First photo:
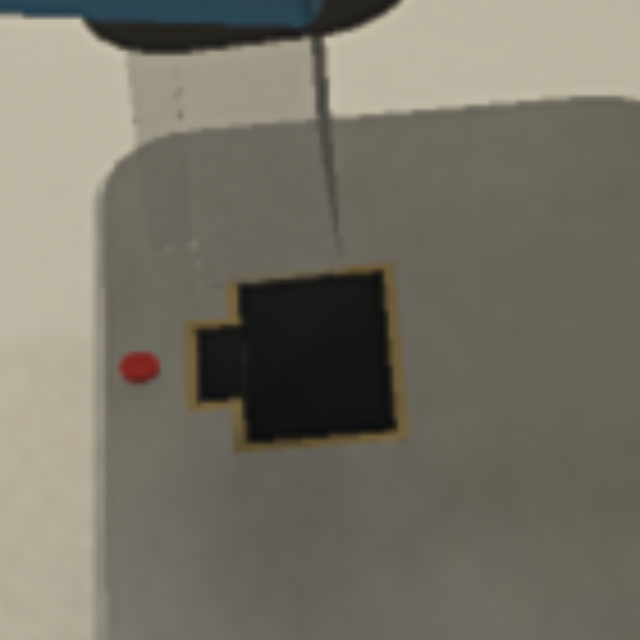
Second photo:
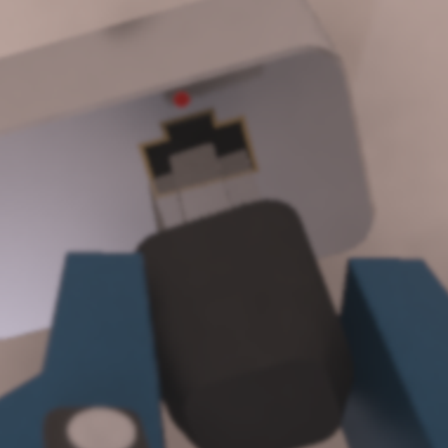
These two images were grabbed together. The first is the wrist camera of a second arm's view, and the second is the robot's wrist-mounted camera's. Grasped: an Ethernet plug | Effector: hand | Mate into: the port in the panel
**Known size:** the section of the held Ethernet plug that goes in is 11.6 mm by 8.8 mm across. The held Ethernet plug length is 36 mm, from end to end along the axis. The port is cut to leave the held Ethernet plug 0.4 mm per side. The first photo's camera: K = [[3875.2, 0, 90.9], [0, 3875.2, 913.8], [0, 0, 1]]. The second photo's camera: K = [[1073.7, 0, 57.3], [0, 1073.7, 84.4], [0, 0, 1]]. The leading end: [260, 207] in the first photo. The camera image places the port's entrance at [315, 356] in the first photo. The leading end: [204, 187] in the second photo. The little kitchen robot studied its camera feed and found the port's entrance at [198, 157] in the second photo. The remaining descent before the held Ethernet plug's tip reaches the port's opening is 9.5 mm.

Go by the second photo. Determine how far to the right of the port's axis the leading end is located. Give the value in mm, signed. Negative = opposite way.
-0.2
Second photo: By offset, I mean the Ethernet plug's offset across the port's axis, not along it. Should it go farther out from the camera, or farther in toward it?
Farther out from the camera, 2.1 mm.
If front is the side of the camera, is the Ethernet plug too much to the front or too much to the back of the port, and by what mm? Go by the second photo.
Too much to the front, 2.1 mm.
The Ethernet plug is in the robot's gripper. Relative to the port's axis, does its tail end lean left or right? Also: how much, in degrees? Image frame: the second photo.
0.0°
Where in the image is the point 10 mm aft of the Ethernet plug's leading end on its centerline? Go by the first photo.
[244, 31]
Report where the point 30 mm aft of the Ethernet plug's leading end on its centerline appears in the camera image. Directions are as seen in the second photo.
[251, 369]
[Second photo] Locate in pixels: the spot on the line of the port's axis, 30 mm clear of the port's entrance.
[240, 317]
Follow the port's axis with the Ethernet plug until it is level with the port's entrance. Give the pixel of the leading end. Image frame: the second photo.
[193, 144]
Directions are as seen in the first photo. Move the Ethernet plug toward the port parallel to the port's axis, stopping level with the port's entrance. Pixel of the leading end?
[274, 362]
